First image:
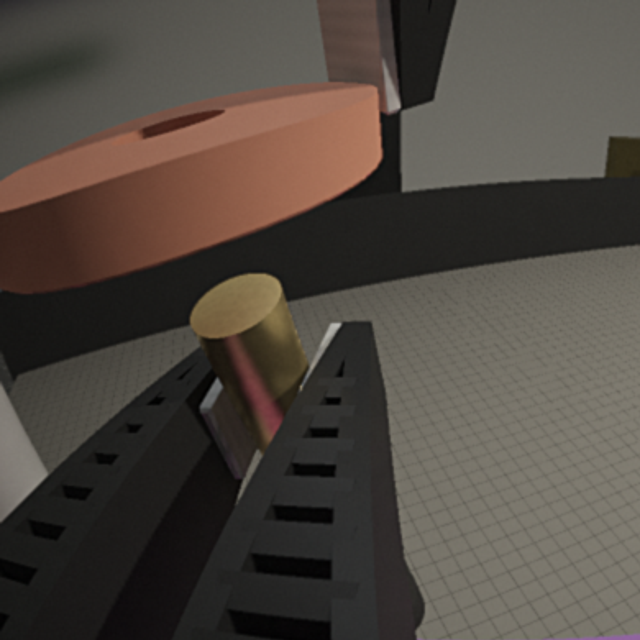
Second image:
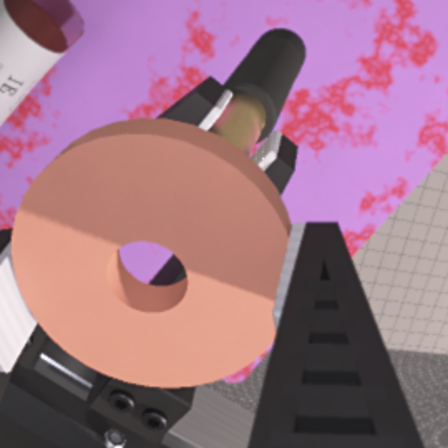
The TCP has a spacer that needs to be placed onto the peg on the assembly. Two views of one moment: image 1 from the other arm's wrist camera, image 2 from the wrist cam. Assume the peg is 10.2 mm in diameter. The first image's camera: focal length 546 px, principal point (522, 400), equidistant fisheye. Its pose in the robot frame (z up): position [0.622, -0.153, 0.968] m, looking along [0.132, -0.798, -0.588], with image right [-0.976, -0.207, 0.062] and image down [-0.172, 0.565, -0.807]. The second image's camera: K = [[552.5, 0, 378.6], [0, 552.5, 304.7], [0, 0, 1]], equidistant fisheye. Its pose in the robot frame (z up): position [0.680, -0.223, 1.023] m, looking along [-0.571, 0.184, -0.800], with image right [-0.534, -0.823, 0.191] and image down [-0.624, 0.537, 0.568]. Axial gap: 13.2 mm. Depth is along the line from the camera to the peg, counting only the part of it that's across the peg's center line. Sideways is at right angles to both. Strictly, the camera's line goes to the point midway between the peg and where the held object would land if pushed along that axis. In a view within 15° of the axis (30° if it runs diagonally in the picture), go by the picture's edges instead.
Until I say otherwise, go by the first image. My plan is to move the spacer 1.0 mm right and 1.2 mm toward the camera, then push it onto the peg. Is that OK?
Not yet. Tilt the spacer's rear end 7° left and 6° toward the camera, pivoting on its leading end. Then make that move, and guide it straight on.
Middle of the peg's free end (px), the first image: (234, 303)
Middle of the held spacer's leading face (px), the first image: (180, 190)
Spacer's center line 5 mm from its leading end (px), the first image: (170, 138)
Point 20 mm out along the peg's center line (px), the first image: (169, 121)
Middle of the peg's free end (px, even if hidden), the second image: (190, 209)
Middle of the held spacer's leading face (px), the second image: (156, 253)
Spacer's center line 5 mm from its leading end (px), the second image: (148, 273)
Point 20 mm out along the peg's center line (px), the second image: (148, 294)
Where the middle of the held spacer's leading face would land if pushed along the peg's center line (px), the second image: (184, 201)
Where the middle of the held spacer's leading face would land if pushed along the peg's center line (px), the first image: (224, 302)
